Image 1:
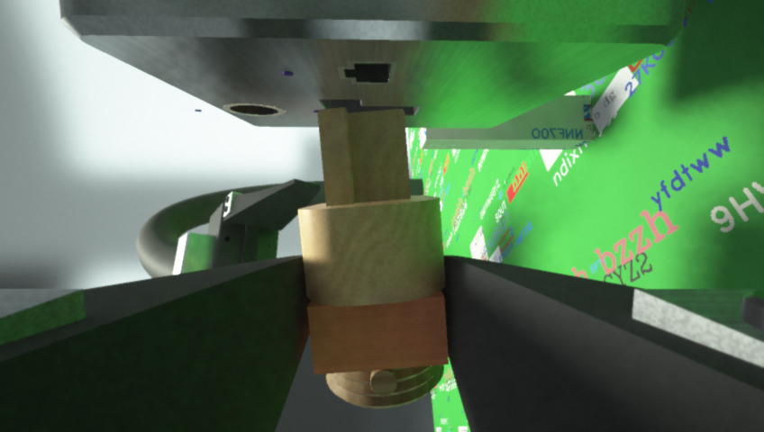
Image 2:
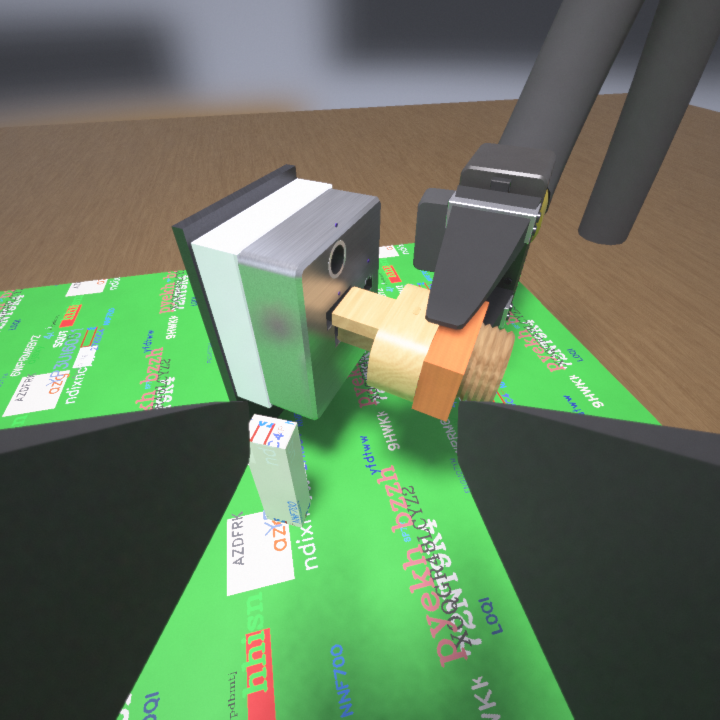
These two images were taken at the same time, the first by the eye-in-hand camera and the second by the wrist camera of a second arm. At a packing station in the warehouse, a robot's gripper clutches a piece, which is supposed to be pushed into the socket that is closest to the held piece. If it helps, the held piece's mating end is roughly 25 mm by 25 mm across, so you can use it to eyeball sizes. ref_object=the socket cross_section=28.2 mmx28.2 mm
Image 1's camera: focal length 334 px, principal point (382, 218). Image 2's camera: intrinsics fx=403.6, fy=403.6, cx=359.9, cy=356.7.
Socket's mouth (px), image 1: (371, 111)
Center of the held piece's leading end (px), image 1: (363, 115)
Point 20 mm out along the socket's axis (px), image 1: (371, 174)
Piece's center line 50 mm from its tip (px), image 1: (376, 269)
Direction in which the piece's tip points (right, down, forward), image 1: [-0.08, -0.99, -0.09]
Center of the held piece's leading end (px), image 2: (341, 317)
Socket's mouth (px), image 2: (340, 320)
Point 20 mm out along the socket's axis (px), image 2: (374, 330)
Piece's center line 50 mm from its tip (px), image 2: (431, 347)
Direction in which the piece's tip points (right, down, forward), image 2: [-0.91, -0.33, 0.24]
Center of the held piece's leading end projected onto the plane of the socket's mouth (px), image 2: (339, 317)
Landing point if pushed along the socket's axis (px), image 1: (363, 111)
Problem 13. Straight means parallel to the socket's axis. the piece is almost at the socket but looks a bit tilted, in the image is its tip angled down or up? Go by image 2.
its tip is angled up.
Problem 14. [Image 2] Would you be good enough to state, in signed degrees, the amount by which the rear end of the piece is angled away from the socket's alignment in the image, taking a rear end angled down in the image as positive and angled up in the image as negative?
+2.7°
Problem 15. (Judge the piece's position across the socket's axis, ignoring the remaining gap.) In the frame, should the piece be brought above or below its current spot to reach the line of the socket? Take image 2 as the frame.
Below
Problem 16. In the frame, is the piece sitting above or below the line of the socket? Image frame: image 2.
Above
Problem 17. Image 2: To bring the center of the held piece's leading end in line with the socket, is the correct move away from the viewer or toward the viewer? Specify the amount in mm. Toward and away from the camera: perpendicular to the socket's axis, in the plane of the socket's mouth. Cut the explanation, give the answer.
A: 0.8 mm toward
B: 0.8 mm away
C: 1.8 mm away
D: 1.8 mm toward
C
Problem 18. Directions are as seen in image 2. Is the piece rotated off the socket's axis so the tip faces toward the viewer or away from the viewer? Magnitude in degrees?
Toward, 3.9°
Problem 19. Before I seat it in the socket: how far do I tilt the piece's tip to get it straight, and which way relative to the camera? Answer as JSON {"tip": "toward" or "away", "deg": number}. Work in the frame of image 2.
{"tip": "away", "deg": 3.9}
